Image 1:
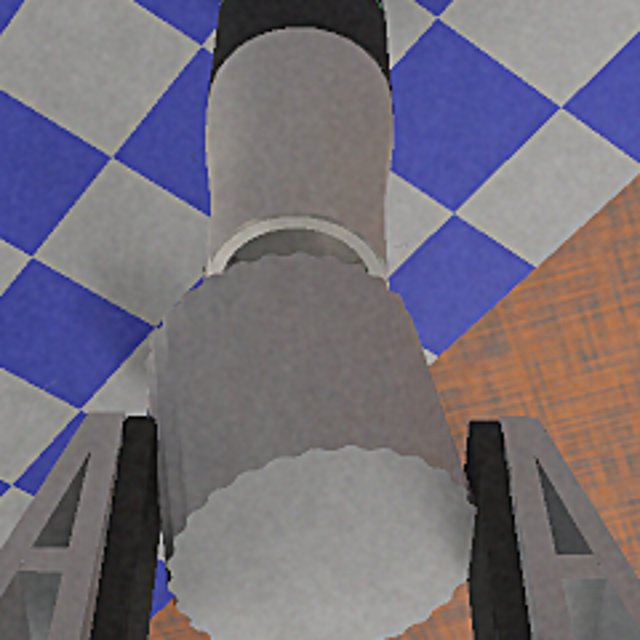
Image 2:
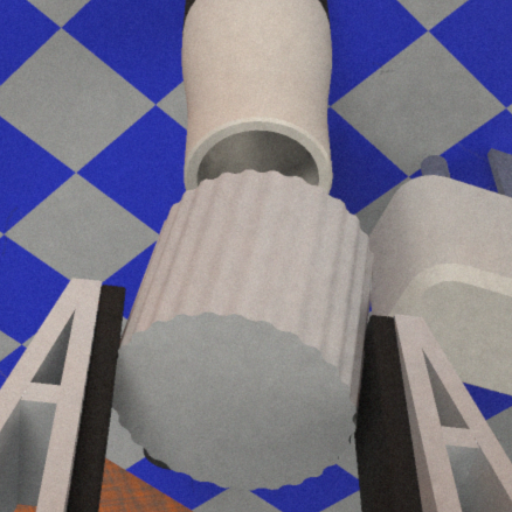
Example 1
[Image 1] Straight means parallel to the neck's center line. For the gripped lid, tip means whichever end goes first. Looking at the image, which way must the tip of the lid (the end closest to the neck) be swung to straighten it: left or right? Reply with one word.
right
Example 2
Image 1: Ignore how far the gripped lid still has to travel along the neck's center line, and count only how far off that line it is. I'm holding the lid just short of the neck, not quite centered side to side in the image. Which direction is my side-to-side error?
Leftward.
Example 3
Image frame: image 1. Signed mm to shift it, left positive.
-1.1 mm
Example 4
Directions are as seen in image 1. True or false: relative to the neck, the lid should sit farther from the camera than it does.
True
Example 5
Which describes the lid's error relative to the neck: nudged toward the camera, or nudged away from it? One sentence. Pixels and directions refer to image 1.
It's nudged toward the camera.
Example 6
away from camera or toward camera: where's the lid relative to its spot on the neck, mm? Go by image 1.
toward camera, 1.5 mm
